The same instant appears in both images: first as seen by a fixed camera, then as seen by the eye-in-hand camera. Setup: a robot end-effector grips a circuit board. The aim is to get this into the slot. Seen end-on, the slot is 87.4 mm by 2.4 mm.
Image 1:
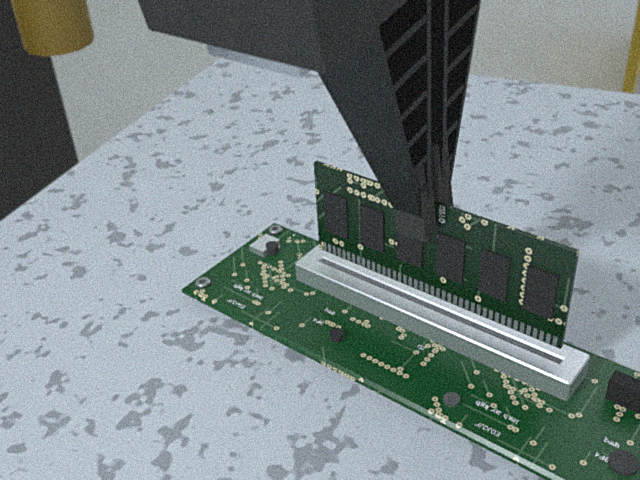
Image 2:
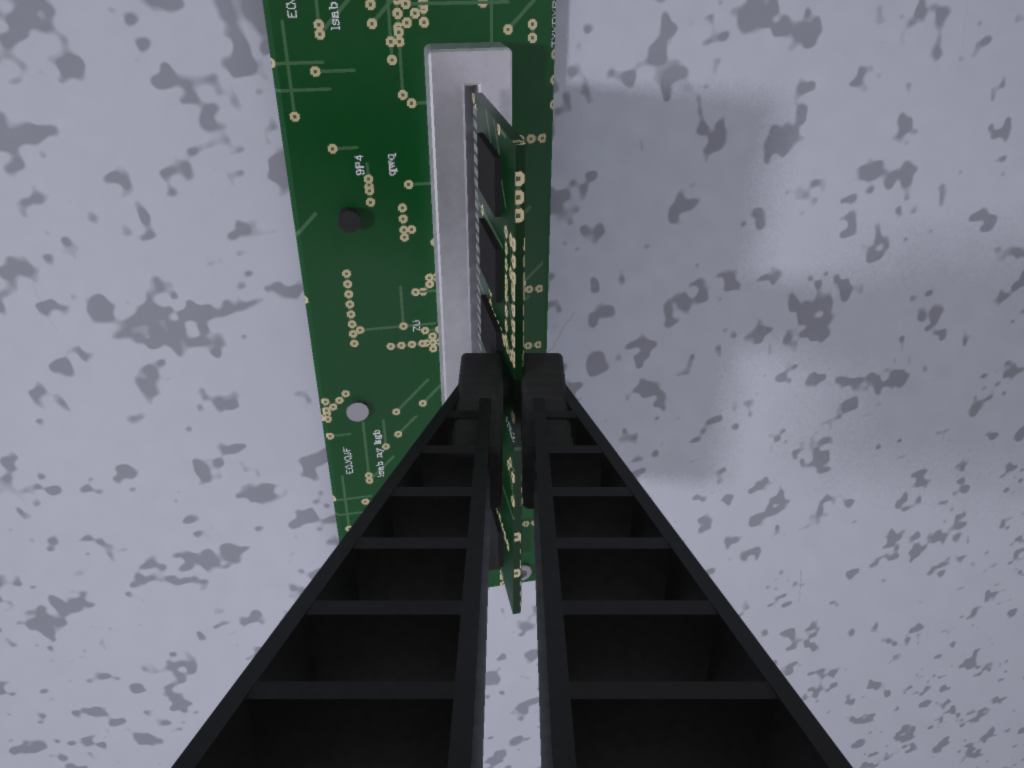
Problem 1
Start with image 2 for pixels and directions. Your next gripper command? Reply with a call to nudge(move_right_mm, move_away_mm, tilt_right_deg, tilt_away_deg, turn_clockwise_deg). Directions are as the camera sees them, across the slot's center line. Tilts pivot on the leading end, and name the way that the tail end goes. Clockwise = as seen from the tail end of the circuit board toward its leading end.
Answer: nudge(-0.2, 0.1, 0, 0, 0)
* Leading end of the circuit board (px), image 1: (429,293)
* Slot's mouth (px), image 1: (429,304)
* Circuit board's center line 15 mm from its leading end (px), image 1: (431,254)
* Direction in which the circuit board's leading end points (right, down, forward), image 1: [0.05, 0.82, 0.58]
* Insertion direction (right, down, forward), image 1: [0.05, 0.82, 0.58]
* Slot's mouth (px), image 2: (476,316)
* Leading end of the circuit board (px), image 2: (481,325)
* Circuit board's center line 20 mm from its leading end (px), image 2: (501,375)
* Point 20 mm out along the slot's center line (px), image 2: (495,364)
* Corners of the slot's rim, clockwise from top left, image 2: (464,94), (478,93), (486,485), (475,486)
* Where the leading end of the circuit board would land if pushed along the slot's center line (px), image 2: (477,315)
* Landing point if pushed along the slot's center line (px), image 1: (429,304)
